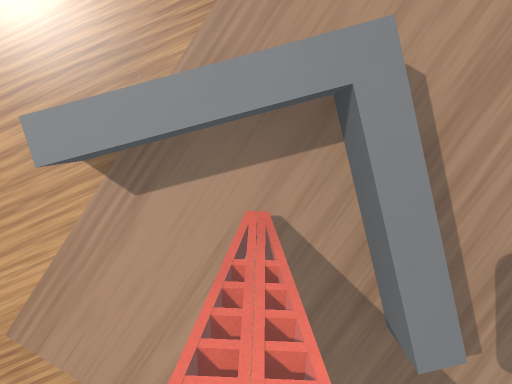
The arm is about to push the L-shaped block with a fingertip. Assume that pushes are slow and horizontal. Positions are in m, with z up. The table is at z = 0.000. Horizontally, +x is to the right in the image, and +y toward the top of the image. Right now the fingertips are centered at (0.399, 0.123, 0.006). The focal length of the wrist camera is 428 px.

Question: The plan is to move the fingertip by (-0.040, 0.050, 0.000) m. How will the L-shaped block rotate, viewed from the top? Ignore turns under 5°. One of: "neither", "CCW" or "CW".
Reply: CW
